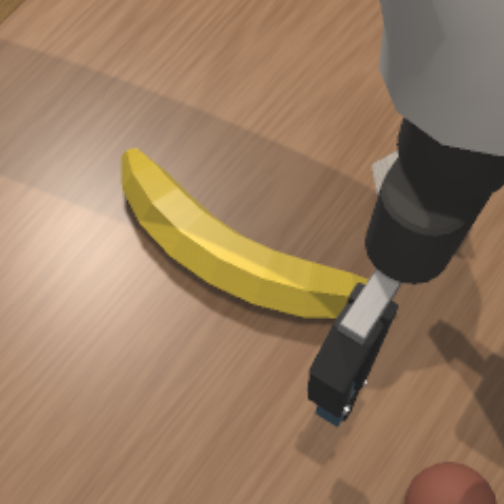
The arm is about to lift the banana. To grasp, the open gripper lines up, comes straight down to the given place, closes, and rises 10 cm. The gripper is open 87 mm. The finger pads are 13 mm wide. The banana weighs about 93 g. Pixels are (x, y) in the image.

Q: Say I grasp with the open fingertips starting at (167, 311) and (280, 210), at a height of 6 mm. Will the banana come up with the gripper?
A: Yes.
